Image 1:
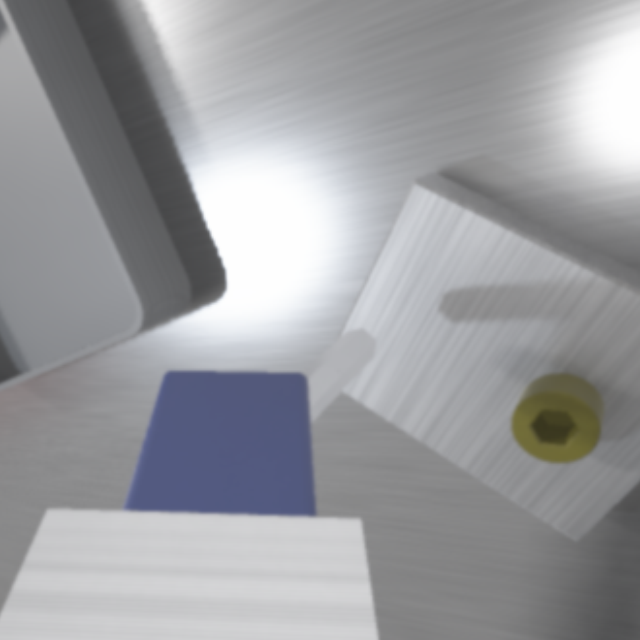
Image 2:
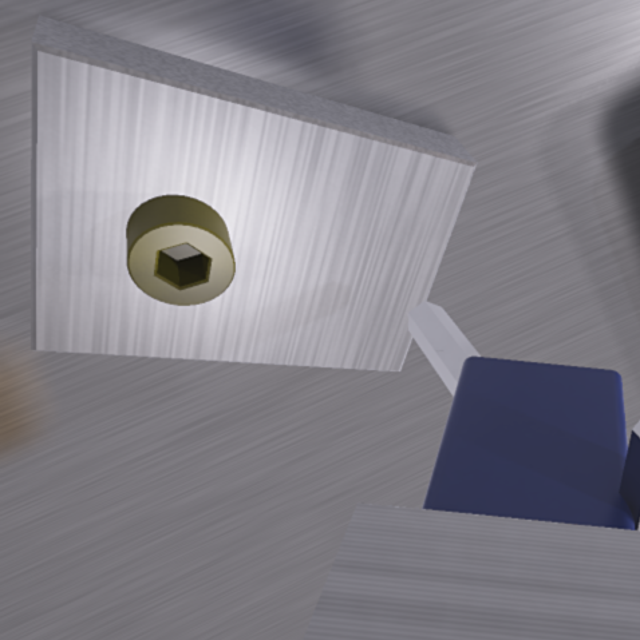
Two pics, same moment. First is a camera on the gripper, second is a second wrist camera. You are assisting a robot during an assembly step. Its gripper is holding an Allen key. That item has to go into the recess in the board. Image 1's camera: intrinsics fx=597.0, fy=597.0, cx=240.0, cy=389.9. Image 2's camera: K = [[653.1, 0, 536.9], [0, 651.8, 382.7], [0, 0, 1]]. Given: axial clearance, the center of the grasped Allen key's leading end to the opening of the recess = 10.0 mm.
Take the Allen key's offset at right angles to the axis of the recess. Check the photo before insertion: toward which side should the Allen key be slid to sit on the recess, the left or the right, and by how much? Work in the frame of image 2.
The left, 39.8 mm
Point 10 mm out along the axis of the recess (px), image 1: [547, 449]
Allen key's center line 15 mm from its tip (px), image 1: [331, 372]
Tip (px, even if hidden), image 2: [424, 317]
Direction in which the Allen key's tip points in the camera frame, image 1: [0.56, -0.47, 0.68]
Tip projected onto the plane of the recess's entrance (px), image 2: [410, 291]
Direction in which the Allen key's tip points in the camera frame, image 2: [-0.46, -0.53, 0.71]
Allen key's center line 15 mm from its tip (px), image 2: [450, 353]
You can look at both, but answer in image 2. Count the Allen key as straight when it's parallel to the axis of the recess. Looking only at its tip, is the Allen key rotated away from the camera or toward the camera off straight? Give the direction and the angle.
Away from the camera, 6.5°
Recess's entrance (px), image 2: [183, 266]
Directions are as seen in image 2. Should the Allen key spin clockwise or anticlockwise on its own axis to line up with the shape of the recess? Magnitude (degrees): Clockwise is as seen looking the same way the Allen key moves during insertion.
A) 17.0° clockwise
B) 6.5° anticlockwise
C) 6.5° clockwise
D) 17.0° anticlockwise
A
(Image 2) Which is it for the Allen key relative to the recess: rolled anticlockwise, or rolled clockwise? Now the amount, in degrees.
Anticlockwise, 17.0°
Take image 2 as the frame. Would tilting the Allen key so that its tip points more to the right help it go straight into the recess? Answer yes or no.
yes
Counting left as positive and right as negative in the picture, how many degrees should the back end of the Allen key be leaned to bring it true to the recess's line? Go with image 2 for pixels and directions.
3.4°
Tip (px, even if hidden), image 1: [361, 343]
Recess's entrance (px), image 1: [553, 428]
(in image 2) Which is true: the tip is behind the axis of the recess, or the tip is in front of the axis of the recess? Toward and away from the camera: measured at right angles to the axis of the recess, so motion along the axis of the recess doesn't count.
Behind
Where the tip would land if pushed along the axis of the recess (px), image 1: [377, 330]
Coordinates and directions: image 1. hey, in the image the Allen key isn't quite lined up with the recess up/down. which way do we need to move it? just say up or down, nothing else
down
